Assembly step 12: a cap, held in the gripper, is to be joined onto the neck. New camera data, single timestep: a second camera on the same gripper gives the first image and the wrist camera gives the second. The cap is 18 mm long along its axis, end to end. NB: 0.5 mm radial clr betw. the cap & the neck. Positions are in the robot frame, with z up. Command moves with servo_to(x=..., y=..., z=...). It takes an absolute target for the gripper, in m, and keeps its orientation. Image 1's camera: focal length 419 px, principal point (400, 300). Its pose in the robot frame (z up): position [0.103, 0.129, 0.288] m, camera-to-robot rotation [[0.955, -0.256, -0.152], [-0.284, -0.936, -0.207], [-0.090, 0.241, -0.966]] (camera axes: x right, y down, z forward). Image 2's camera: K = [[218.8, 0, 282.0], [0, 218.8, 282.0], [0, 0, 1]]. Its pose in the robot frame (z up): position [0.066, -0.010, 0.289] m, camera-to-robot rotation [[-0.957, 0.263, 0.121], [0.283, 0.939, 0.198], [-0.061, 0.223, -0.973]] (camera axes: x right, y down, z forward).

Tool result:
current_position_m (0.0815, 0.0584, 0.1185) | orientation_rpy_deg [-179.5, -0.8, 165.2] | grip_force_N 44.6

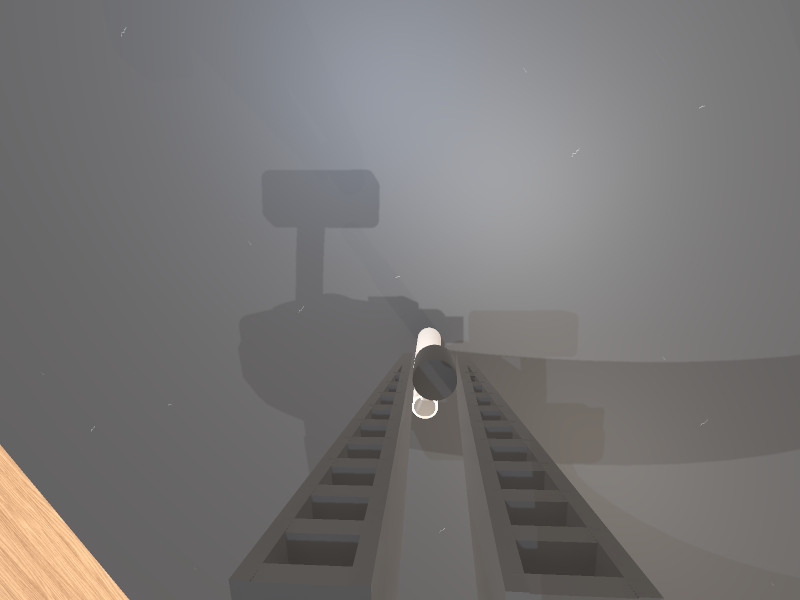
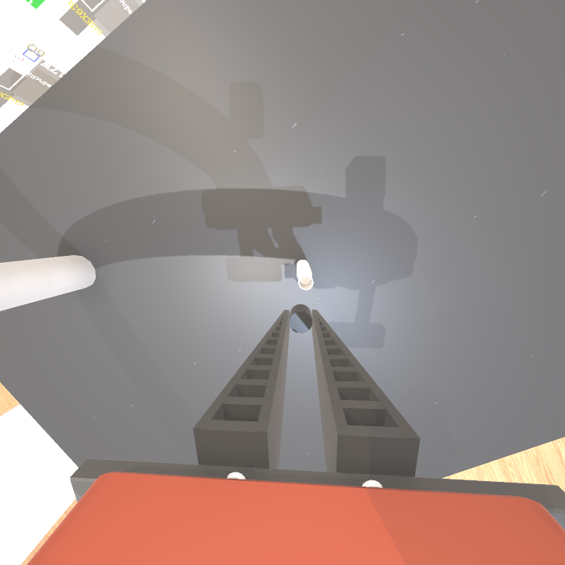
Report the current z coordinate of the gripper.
0.1185
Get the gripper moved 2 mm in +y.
servo_to(x=0.0815, y=0.0604, z=0.1185)
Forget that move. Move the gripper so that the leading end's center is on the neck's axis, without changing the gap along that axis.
servo_to(x=0.0699, y=0.0347, z=0.1185)
